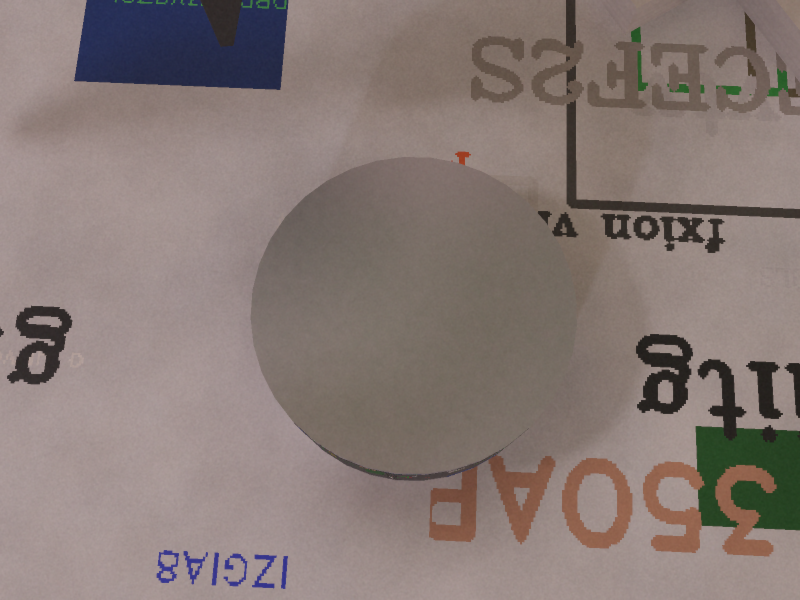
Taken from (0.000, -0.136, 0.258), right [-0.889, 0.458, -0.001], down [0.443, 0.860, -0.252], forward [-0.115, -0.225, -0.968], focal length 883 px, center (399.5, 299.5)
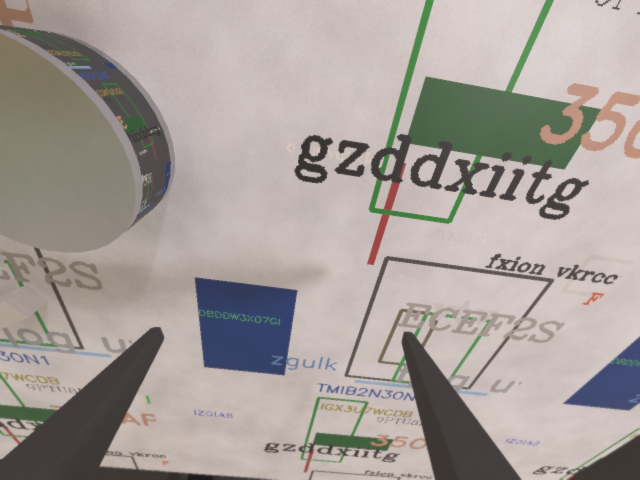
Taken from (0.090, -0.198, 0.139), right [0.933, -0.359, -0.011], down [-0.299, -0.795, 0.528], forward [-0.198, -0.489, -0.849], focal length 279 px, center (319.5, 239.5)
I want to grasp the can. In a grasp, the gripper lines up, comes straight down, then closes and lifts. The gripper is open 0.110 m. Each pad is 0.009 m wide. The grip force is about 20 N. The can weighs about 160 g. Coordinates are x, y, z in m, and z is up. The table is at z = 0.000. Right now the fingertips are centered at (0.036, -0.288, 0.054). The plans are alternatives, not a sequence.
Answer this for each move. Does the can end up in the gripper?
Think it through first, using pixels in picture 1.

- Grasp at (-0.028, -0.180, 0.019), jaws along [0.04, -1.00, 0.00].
Open fingertips: (324, 173) and (524, 511)
Their height above the table: 0.019 m
Way in: clear.
The fingers overlap it by 0.016 m from their tips.
Width at the pads: 0.084 m
Once gripped, the pads press on it head-on.
Weight: about 160 g
Center of mass: (412, 323), 0.002 m horizontally from the middle of where it's gripped
The pads can hold that.
Answer: Yes

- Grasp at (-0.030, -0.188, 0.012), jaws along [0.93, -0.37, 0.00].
Open fingertips: (219, 331) and (601, 294)
Their height above the table: 0.012 m
Way in: clear.
The fingers overlap it by 0.023 m from their tips.
Width at the pads: 0.084 m
Once gripped, the pads press on it head-on.
Weight: about 160 g
Center of mass: (412, 323), 0.005 m horizontally from the middle of where it's gripped
The pads can hold that.
Answer: Yes

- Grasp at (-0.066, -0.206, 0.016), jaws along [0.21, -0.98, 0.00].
Open fingertips: (373, 71) and (620, 346)
Their height above the table: 0.016 m
Way in: clear.
The fingers overlap it by 0.019 m from their tips.
They only catch its edge, so the first finger pushes it aside.
Answer: No
